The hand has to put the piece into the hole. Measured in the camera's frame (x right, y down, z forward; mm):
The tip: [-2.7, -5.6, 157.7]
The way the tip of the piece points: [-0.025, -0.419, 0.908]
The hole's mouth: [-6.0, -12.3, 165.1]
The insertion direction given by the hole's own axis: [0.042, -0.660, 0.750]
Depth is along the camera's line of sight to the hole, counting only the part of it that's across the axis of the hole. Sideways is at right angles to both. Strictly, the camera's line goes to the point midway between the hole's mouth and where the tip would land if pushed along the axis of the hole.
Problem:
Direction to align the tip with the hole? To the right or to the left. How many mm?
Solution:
3.7 mm left
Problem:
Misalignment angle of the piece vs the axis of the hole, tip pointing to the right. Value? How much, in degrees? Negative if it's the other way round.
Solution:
-2
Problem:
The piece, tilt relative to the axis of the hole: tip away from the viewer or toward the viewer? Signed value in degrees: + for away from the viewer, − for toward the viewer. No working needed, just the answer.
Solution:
17
